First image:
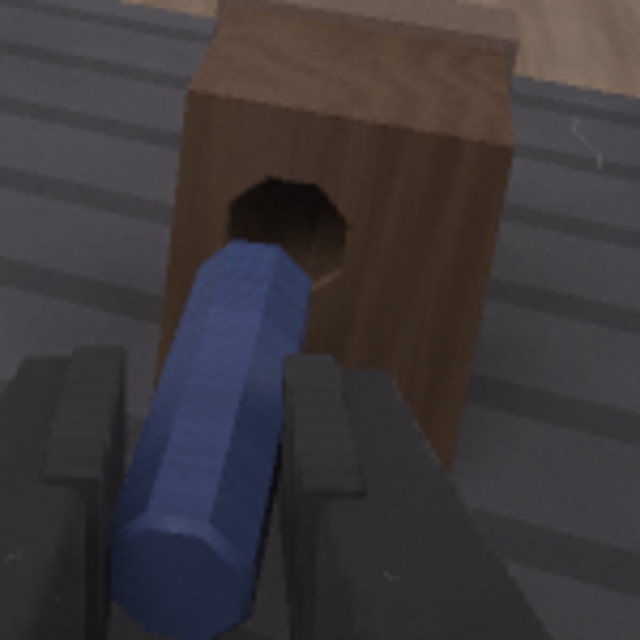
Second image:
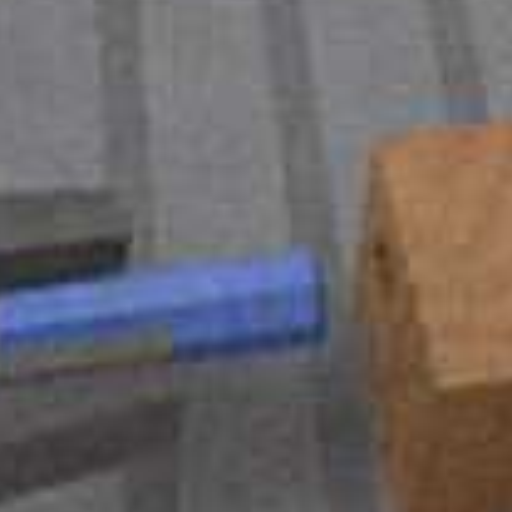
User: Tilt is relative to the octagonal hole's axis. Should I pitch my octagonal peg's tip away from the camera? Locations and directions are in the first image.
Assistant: Yes.
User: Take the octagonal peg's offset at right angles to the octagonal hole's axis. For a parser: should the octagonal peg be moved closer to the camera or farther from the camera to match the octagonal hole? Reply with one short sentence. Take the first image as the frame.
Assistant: It should be moved closer to the camera.
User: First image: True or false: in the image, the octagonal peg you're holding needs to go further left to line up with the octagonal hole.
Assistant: False
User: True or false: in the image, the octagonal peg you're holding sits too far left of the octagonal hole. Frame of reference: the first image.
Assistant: True
